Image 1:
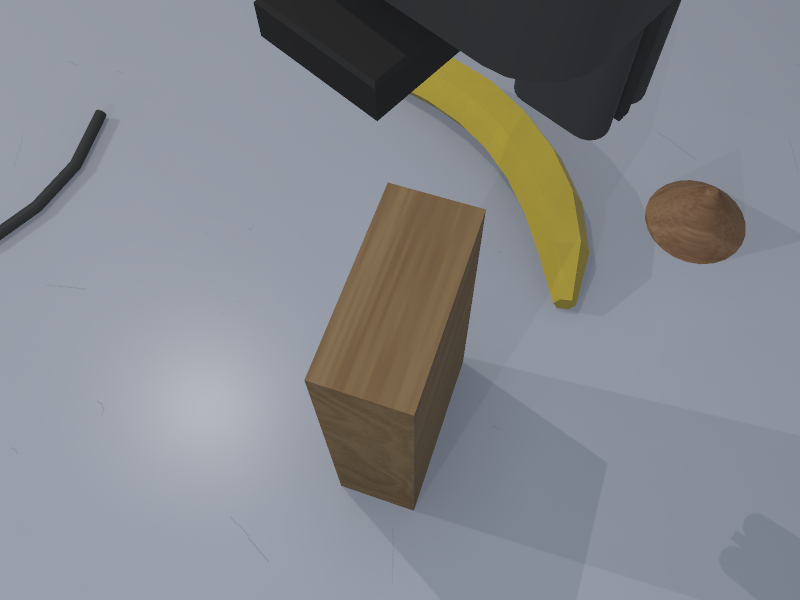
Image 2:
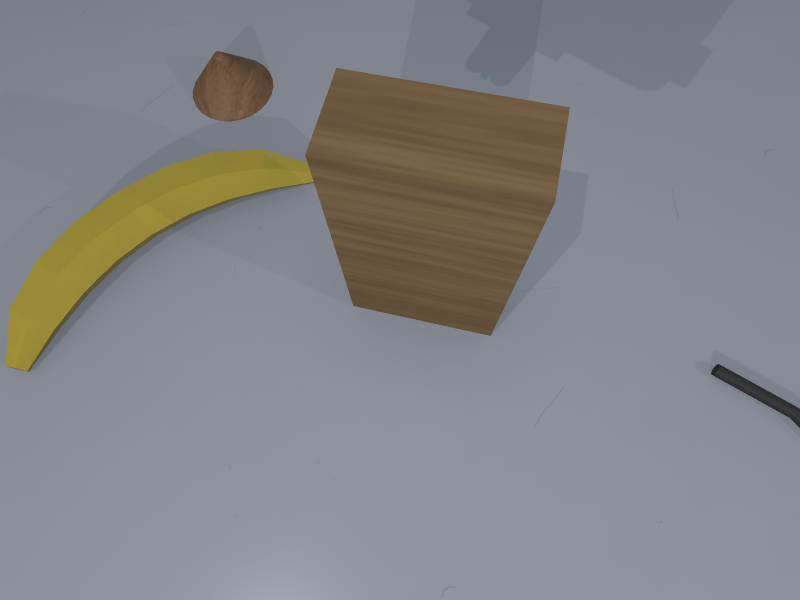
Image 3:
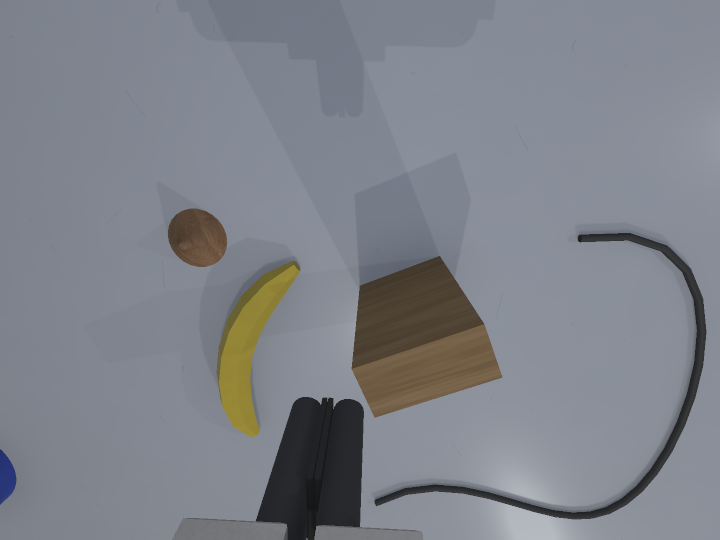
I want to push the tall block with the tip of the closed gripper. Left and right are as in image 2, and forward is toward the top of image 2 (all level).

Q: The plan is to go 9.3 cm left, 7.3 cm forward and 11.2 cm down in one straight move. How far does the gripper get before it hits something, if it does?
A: All the way
